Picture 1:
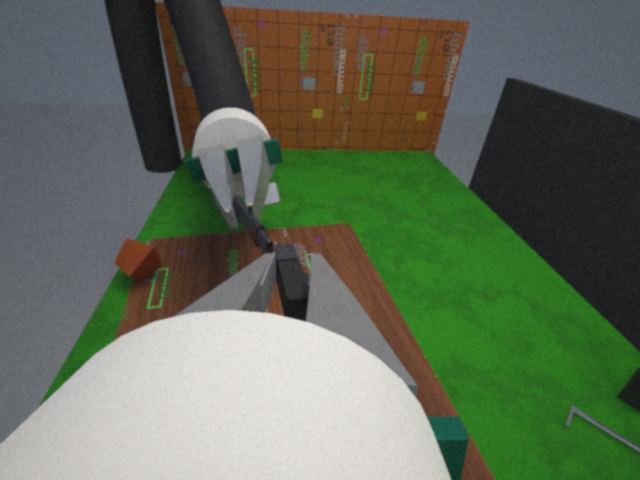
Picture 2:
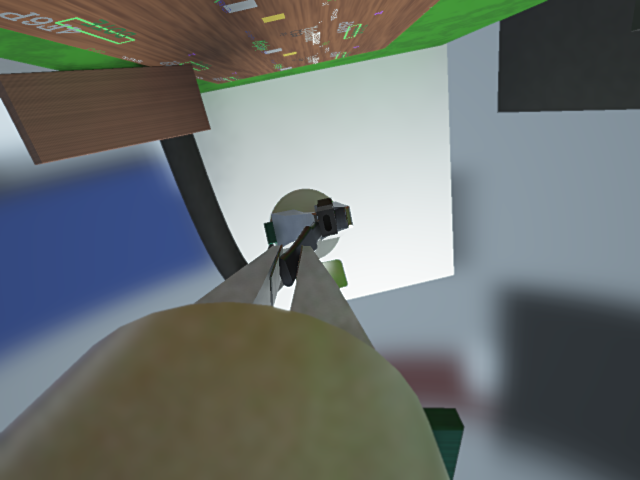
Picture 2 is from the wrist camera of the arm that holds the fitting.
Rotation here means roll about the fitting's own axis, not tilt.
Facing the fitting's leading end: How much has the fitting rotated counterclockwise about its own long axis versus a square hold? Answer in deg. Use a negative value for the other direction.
-18
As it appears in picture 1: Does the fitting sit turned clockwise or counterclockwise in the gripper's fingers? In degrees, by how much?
clockwise, 18°
